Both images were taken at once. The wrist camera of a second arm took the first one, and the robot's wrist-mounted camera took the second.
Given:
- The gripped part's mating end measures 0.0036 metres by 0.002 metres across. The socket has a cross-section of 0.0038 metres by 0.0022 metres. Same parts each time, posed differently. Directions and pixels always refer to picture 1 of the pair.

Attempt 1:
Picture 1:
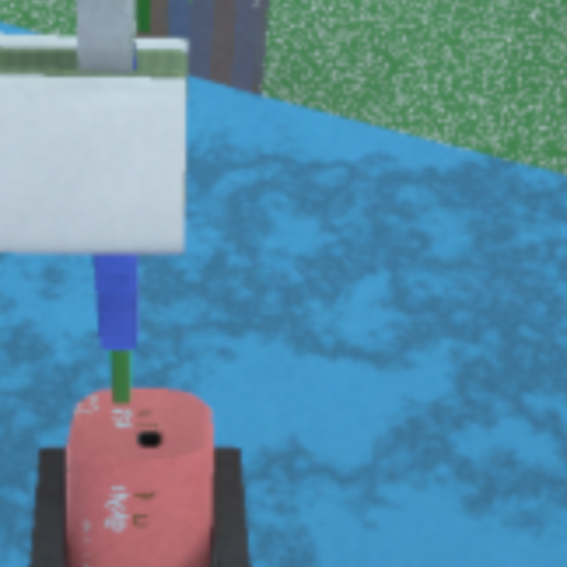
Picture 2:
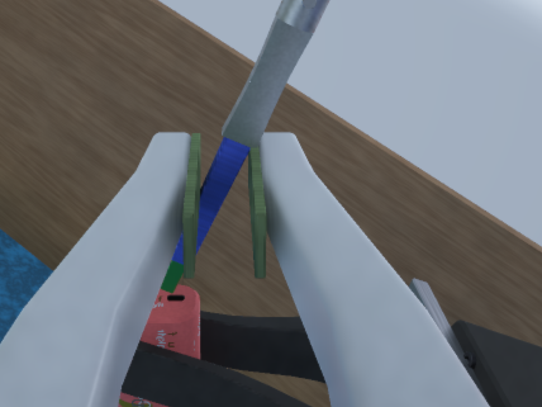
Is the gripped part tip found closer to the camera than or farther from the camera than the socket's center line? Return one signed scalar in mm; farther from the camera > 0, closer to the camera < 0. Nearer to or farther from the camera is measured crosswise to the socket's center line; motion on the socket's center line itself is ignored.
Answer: 2.0

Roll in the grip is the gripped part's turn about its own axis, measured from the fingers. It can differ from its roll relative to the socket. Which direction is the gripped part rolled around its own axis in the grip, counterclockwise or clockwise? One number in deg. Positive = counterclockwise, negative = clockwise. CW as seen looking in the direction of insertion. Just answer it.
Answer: 0

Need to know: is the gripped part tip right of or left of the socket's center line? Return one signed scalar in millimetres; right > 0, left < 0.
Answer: -2.9

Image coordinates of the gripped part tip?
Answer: (121, 392)

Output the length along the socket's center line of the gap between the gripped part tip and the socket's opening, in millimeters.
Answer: 4.3

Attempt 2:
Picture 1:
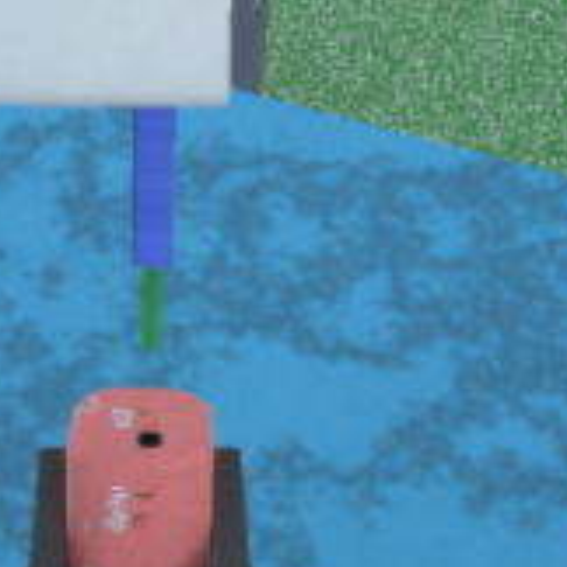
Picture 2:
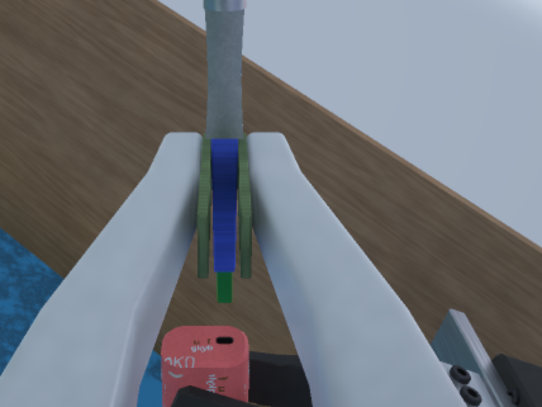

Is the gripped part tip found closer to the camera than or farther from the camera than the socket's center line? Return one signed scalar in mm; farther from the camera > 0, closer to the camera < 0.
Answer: 0.0

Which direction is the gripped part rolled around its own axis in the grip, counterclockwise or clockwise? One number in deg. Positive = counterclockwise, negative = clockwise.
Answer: 0

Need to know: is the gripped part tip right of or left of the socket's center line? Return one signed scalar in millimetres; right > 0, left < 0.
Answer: 0.0

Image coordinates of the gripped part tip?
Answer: (151, 341)

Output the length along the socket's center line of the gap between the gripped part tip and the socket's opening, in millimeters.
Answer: 10.7

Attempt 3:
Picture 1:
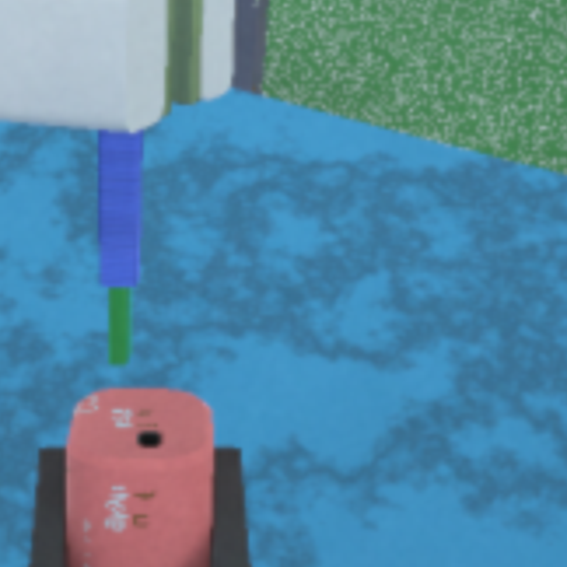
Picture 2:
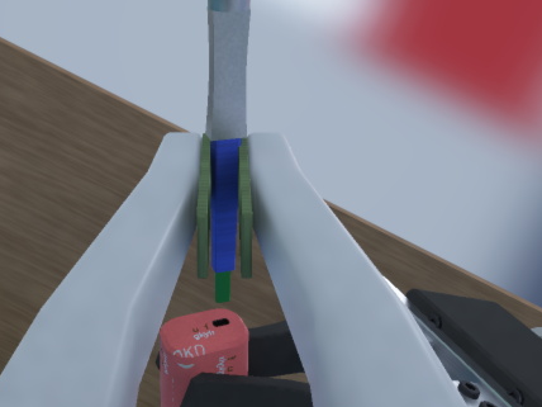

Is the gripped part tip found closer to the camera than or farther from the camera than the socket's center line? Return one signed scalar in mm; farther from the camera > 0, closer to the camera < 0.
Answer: 1.0

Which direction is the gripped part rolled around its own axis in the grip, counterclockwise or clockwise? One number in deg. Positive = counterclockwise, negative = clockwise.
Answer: 18

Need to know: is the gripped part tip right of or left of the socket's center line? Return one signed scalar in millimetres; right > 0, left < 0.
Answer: -3.1

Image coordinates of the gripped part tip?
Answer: (119, 359)

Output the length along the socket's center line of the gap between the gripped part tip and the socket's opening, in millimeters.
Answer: 8.4

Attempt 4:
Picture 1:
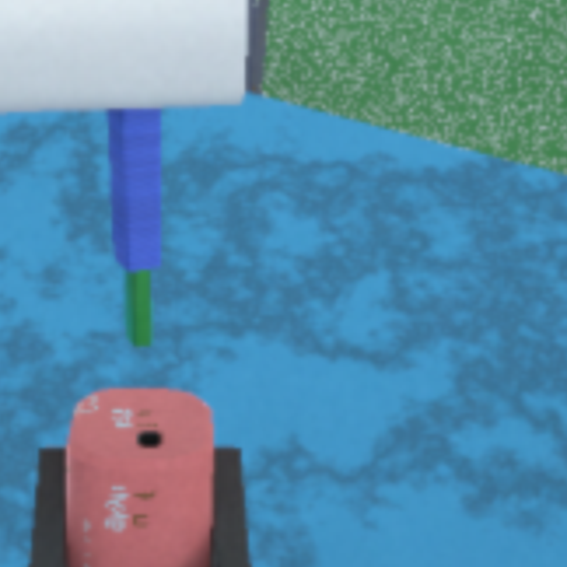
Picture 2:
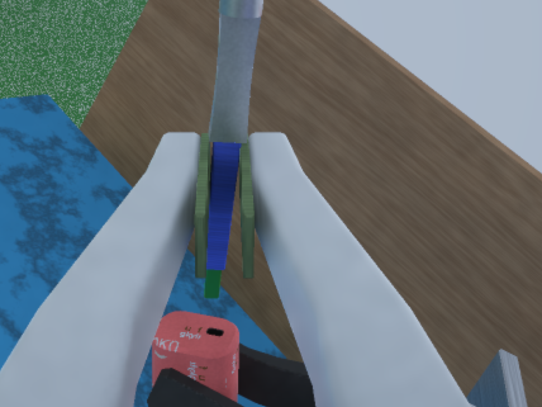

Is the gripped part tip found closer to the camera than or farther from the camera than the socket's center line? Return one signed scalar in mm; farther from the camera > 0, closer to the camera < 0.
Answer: 0.7

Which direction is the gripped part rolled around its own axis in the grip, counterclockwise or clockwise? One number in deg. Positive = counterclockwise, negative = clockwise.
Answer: 4

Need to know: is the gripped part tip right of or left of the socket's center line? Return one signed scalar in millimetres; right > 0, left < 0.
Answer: -1.3

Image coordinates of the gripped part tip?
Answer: (138, 340)

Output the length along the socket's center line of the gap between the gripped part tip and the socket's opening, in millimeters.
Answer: 10.7

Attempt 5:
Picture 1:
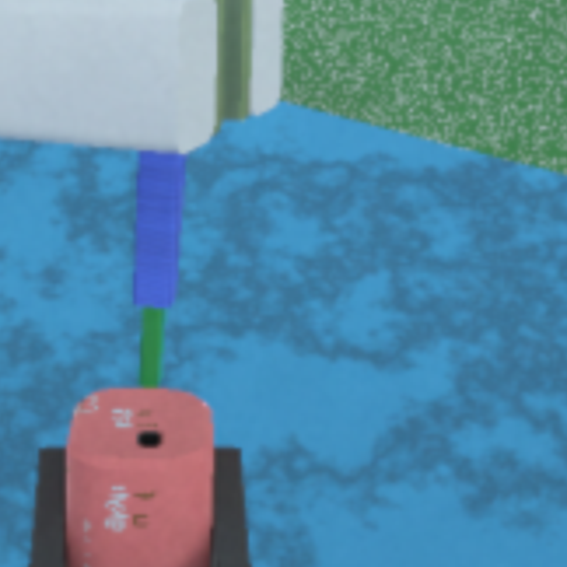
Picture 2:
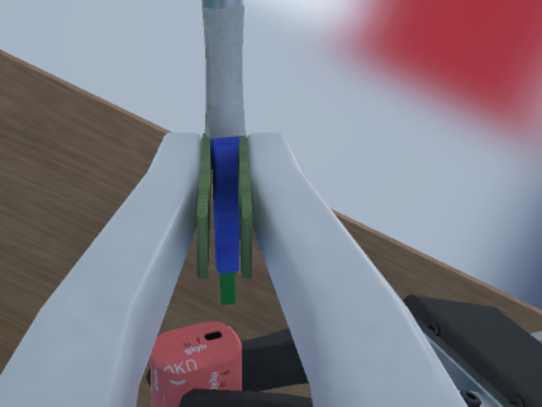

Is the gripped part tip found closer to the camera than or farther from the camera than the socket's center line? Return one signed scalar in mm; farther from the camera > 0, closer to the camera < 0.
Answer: -3.7

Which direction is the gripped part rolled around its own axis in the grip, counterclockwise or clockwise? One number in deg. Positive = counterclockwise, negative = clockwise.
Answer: 14

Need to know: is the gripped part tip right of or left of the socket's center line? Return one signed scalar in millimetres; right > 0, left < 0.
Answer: -0.1

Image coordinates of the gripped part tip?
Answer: (150, 381)

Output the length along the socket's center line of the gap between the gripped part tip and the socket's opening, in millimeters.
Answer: 7.9

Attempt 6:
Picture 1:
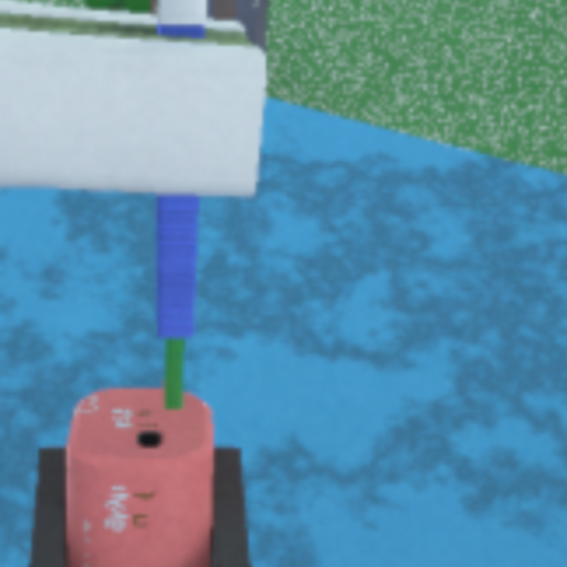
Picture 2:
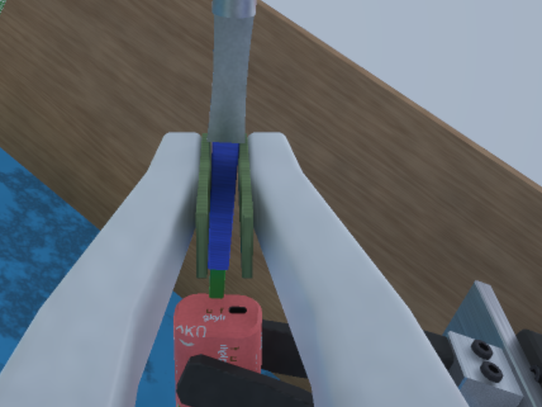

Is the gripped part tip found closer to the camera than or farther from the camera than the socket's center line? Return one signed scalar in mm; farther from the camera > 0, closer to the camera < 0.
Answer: 5.1

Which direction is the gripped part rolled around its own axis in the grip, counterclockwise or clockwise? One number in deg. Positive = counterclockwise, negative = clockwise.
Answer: 0

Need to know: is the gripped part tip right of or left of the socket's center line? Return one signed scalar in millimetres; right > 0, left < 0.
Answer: 2.3

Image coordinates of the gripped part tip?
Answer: (173, 403)

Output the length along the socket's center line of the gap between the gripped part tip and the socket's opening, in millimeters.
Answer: 2.0
